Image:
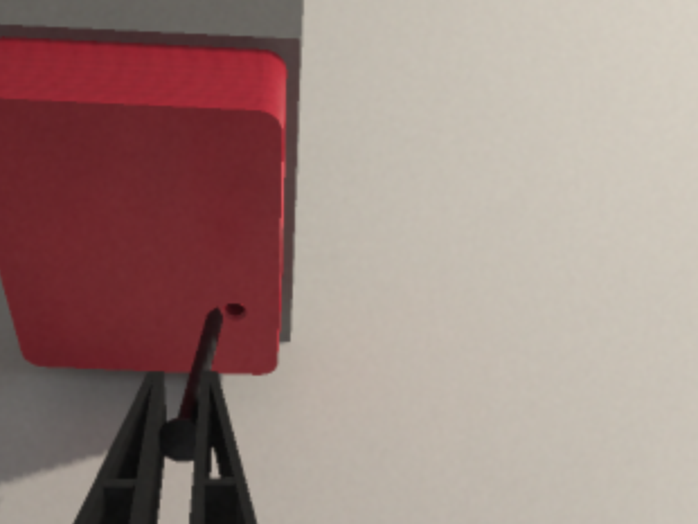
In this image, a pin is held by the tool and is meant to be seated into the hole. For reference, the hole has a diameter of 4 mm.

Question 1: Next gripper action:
Tilt the pin's rear end 3° right and 23° to the far side, pivoting on its leading end. Move the pin 3.6 mm right and 8.9 mm to the far side. Then push it straight in.

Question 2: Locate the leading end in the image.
x=217, y=307

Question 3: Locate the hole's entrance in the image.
x=234, y=311

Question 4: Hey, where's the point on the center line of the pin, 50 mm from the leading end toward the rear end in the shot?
x=183, y=433

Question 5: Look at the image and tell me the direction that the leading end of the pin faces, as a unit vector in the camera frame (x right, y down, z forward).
[0.00, -0.40, 0.91]

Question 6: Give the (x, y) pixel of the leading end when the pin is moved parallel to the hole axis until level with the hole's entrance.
x=220, y=281
